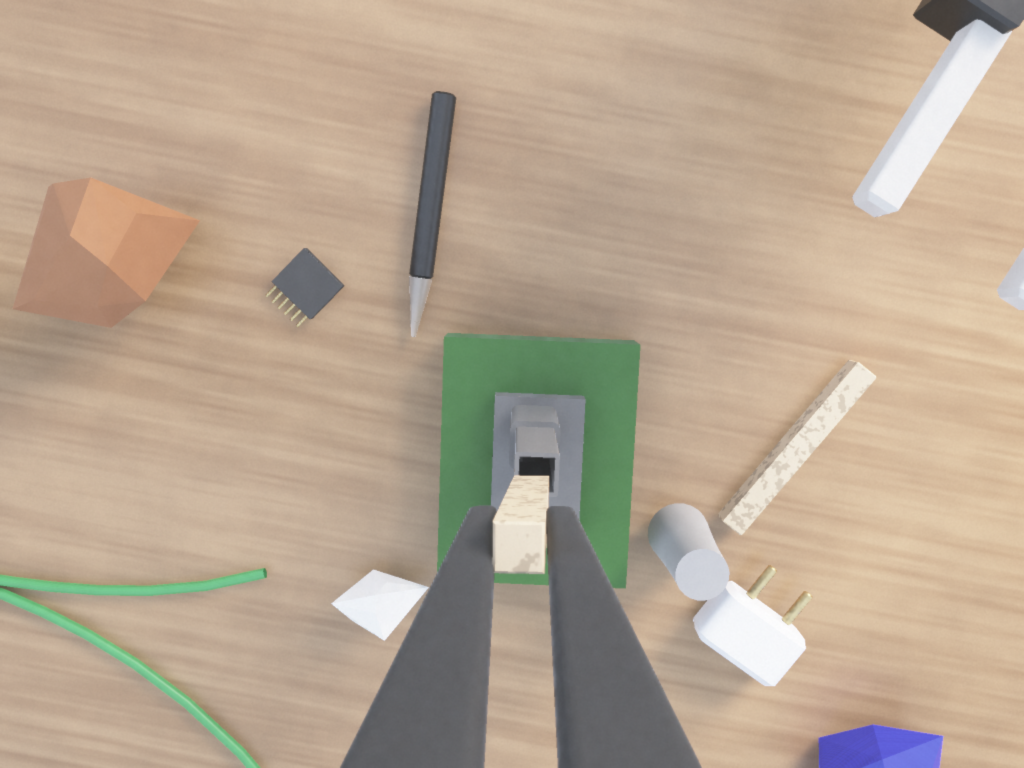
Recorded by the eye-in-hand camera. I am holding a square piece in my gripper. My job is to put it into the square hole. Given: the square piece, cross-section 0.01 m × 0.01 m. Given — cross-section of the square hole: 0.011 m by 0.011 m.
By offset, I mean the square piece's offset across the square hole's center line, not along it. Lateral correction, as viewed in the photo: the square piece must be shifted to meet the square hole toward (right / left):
Right
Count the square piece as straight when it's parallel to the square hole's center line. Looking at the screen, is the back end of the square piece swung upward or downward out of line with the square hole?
upward
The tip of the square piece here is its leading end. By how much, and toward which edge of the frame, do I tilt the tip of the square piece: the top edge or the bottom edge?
8.2° toward the top edge
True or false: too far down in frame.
True
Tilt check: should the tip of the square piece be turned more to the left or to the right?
left
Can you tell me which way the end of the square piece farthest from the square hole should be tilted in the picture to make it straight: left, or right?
Right
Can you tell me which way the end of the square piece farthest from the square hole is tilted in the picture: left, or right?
Left
